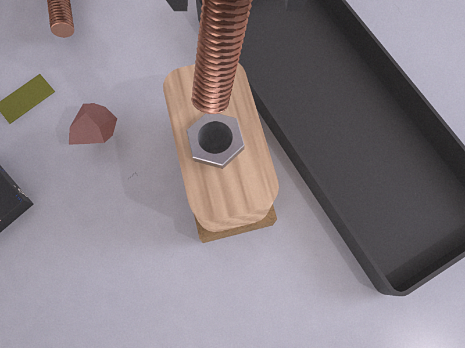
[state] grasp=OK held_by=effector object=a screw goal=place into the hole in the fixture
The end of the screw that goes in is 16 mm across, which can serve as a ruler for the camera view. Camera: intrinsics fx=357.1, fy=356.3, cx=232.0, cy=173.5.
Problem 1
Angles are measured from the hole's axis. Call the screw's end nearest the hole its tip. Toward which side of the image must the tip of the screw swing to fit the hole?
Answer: Right

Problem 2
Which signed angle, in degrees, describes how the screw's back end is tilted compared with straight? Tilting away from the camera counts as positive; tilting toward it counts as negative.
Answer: +19°

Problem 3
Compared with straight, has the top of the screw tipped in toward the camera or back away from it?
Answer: It has tipped 19 degrees back away from the camera.

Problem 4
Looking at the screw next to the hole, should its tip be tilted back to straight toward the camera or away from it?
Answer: Its tip should be tilted back away from the camera.

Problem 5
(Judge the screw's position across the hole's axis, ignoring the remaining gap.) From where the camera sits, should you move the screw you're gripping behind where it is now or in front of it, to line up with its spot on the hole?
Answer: In front

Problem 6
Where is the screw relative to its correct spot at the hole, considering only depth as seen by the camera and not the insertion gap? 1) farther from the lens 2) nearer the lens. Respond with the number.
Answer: 1

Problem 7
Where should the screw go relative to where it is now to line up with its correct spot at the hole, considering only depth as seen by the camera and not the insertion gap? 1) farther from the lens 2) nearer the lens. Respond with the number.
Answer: 2
